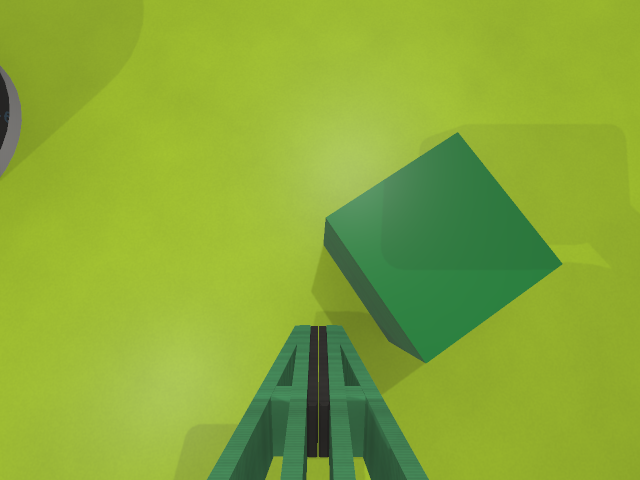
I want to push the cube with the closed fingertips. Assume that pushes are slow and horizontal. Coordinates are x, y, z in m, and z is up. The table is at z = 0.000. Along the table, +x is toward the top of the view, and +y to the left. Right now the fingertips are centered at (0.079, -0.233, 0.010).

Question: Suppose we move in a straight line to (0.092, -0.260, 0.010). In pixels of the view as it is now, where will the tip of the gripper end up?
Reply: (404, 301)

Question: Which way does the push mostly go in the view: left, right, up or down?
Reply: right

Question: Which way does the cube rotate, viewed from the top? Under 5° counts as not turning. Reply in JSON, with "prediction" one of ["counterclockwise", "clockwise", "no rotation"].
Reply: {"prediction": "counterclockwise"}

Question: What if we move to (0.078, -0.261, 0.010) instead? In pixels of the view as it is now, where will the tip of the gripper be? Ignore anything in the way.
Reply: (410, 348)
